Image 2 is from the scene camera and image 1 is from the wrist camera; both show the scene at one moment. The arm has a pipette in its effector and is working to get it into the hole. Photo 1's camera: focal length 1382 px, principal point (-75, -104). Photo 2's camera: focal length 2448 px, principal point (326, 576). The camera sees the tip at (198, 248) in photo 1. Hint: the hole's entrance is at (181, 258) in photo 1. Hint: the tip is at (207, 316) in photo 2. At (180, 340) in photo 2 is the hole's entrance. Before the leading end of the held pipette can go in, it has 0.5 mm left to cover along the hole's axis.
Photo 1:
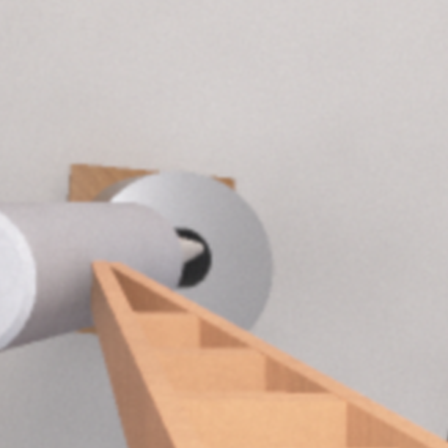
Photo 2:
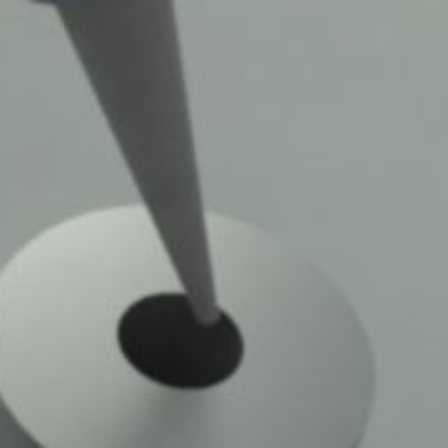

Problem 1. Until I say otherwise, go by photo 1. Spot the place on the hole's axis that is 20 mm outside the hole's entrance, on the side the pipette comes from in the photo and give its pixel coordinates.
(197, 262)
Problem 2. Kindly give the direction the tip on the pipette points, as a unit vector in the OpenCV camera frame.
[0.40, 0.20, 0.90]
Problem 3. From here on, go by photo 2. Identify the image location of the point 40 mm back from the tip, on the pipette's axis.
(121, 22)
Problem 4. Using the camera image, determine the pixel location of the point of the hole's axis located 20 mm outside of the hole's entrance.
(220, 185)
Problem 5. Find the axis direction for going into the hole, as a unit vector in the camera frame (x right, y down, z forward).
[-0.22, 0.58, 0.78]
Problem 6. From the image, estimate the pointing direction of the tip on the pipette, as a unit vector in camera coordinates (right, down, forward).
[0.13, 0.48, 0.87]
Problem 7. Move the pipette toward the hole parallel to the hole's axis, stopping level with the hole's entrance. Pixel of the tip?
(206, 319)
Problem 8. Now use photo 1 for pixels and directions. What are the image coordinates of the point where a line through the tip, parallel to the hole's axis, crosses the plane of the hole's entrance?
(197, 248)
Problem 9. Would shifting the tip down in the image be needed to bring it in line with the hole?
Yes
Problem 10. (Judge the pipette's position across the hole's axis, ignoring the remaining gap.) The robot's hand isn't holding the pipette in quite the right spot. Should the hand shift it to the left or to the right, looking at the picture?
It should shift it to the left.
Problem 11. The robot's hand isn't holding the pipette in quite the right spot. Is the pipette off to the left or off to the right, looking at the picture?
It's off to the right.
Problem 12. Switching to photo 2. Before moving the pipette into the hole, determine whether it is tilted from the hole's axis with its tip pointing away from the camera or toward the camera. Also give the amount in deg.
Away, 11 degrees
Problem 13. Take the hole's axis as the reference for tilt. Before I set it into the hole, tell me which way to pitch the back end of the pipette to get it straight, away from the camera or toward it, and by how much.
Away from the camera by 11°
